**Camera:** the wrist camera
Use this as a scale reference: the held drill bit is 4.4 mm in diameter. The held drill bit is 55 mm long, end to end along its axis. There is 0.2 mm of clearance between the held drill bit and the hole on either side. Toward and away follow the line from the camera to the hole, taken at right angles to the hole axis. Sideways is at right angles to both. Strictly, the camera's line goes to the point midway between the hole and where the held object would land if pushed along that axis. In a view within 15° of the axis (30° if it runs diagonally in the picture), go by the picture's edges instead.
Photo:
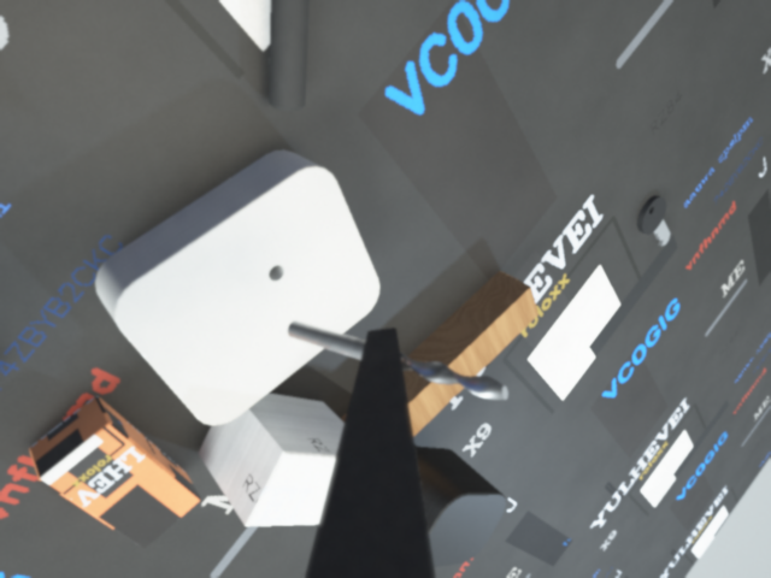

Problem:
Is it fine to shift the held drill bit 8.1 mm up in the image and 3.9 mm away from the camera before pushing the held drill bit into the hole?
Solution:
Not yet. Tilt the held drill bit's back end 19 degrees down in the image and 7 degrees towards the camera, pivoting on its leading end. Then make that move, and slide it straight in.
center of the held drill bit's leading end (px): (292, 328)
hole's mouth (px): (276, 273)
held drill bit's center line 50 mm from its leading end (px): (480, 385)
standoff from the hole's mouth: 24.6 mm
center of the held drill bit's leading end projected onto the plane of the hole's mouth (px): (247, 287)
